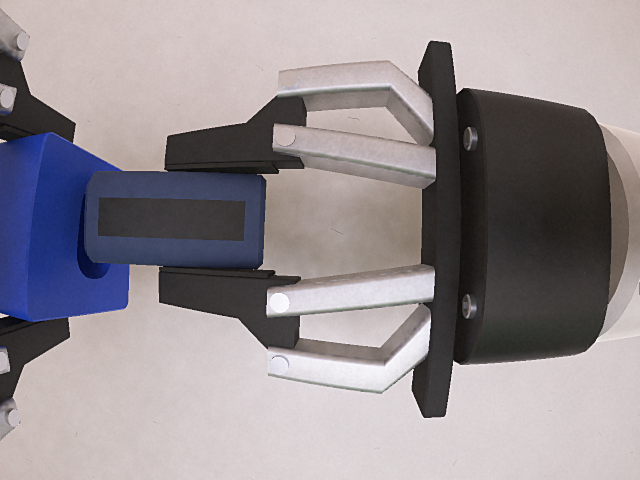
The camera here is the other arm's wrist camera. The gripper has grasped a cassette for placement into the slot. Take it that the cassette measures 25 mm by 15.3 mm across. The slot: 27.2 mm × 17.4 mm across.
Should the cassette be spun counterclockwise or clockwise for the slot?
Clockwise
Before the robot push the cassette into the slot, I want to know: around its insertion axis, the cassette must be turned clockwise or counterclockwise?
Clockwise
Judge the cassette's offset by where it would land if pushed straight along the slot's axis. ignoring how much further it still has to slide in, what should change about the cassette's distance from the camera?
make it farther
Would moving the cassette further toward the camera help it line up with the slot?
No
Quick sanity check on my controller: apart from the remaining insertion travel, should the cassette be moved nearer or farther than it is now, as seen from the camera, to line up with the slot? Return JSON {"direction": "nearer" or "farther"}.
{"direction": "farther"}
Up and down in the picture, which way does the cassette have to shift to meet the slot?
Down
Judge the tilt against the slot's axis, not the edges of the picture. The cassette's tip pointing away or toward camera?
toward
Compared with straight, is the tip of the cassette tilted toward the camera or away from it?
The tip is tilted 12.9° toward the camera.
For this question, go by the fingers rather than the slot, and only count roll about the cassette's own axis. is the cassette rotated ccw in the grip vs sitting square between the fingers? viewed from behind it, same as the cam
yes
